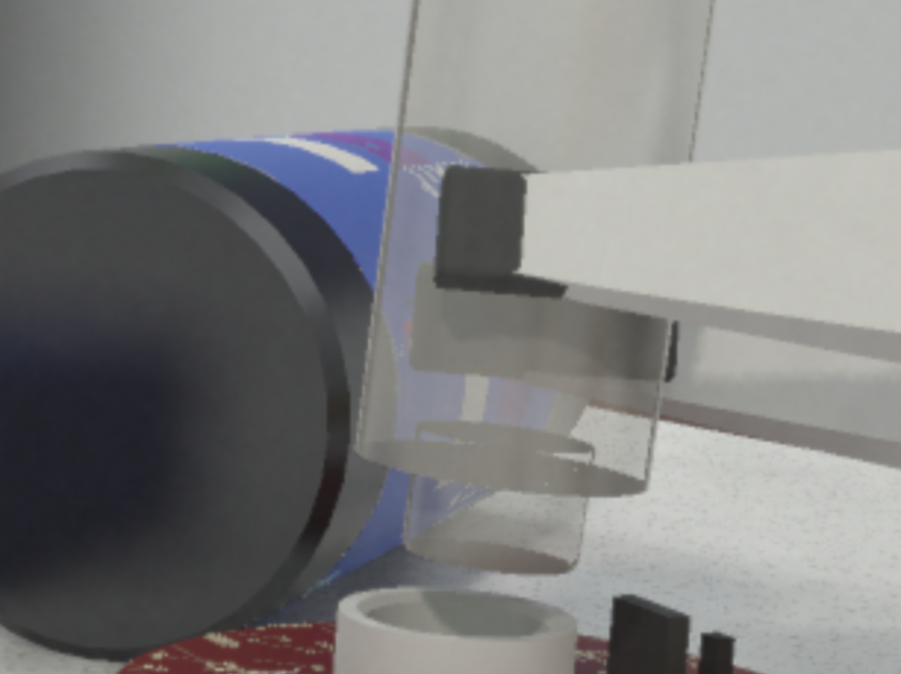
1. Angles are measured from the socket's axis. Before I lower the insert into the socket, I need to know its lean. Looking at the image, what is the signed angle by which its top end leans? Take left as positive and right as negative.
-3.0°
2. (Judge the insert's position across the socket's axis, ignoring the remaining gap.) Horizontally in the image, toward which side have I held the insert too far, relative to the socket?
The right.
